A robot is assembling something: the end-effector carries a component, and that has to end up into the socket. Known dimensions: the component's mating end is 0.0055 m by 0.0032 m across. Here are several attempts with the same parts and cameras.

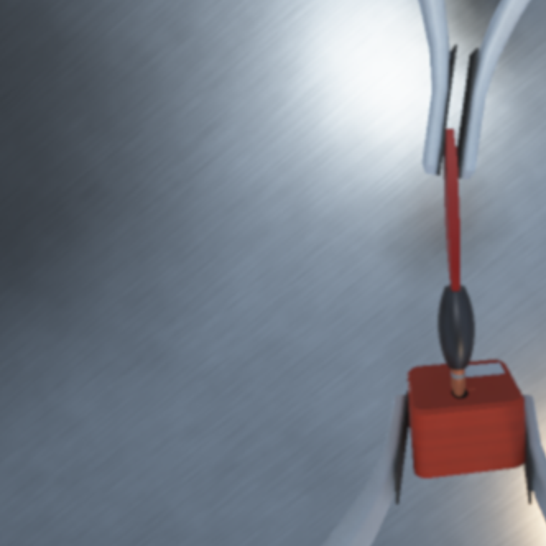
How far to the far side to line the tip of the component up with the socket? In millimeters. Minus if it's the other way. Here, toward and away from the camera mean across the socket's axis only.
0.0
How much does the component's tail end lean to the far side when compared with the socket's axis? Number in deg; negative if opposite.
0

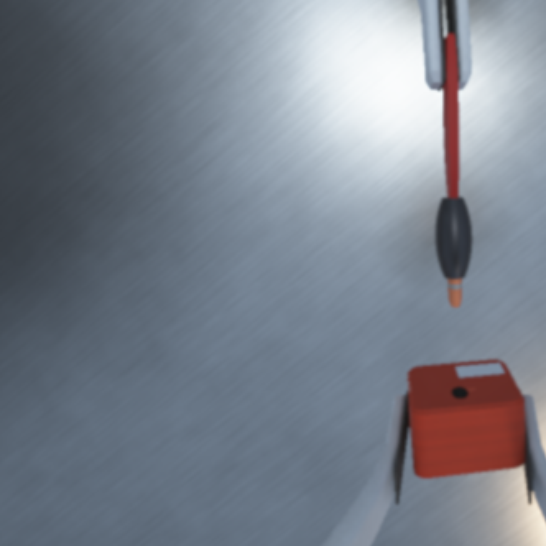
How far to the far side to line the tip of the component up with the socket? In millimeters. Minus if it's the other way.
-3.1
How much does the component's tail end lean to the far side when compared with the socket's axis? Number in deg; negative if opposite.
3

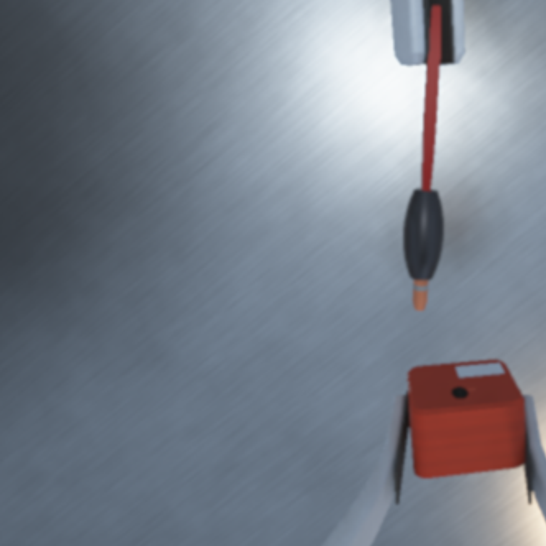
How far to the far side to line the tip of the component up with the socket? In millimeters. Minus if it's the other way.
7.1
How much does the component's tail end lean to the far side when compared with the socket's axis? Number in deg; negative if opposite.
1

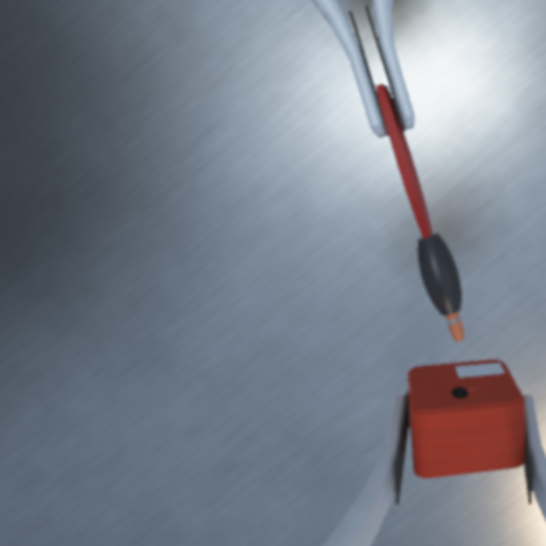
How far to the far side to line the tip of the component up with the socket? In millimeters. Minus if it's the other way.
-2.2
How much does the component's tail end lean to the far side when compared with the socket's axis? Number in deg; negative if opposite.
5

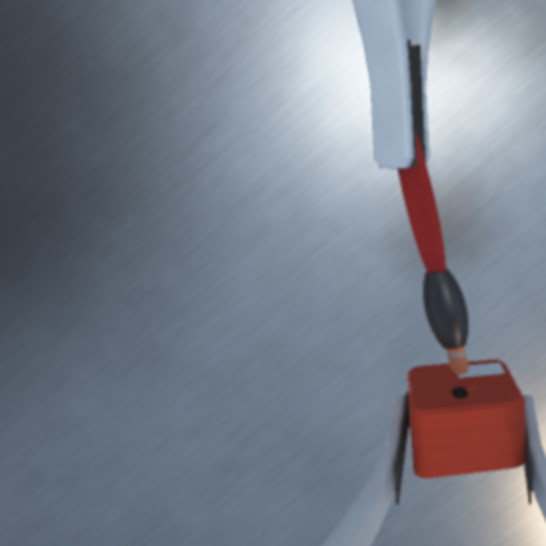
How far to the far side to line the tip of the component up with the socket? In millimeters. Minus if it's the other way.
-3.2
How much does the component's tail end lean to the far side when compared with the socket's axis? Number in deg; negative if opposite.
3
